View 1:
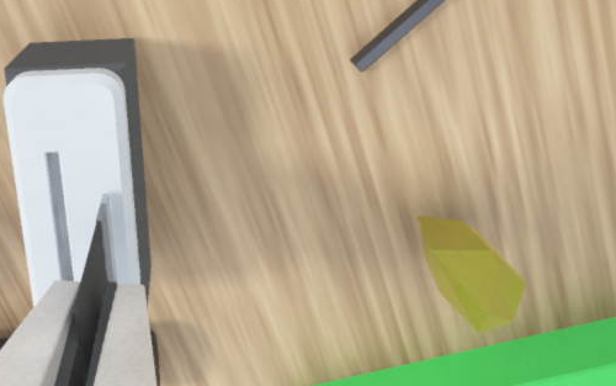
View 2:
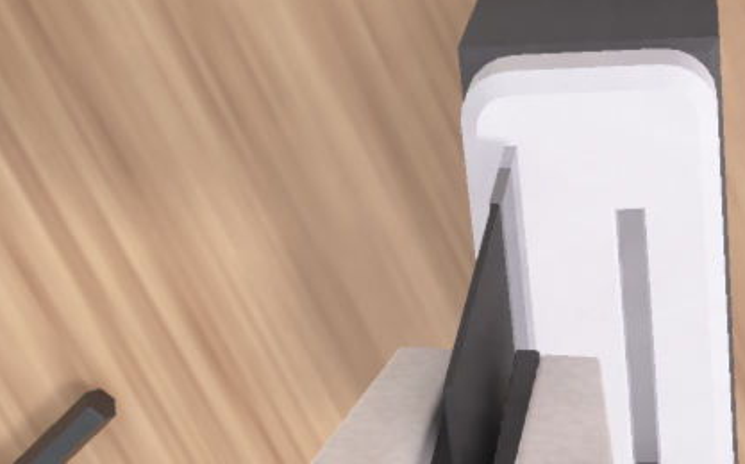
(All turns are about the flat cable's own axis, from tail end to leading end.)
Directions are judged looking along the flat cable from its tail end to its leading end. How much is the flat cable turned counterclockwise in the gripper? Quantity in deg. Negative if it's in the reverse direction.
6
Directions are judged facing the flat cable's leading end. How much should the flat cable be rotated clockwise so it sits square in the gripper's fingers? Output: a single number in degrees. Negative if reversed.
-6
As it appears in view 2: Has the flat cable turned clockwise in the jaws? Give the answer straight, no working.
no
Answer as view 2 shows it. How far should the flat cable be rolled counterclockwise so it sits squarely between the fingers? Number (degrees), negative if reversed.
-6
